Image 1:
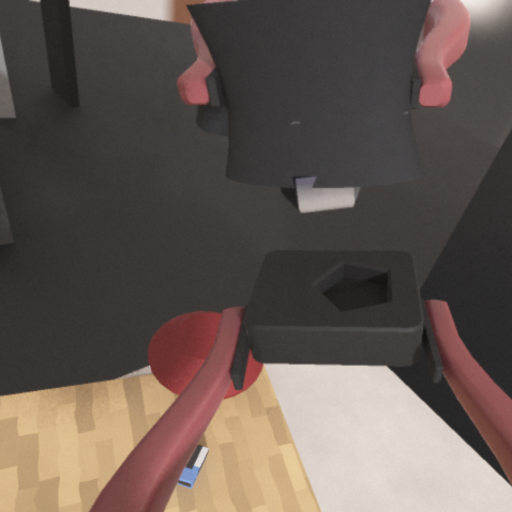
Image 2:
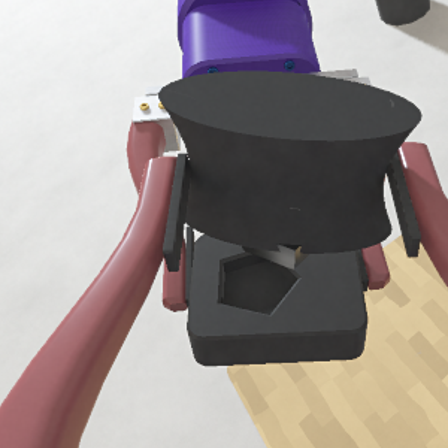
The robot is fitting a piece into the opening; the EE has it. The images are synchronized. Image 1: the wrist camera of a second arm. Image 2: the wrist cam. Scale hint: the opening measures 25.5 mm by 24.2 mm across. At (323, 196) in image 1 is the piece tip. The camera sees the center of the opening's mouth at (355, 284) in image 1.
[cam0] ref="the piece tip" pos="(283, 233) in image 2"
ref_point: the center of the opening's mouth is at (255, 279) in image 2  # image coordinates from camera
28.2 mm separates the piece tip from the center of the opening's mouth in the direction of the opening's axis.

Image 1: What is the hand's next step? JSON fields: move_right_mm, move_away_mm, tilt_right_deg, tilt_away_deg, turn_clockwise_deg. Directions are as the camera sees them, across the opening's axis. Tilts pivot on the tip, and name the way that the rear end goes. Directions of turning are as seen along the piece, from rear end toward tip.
{"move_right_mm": 9.1, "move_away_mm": -6.1, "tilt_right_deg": 2, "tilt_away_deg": -4, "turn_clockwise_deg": -8}
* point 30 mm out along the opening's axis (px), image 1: (355, 199)
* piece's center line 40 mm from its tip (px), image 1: (308, 33)
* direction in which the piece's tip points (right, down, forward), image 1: [0.07, 0.79, 0.61]
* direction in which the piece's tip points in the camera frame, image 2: [-0.02, 0.68, 0.73]
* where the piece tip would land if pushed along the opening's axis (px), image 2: (286, 292)
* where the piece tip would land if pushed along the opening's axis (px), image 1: (327, 273)
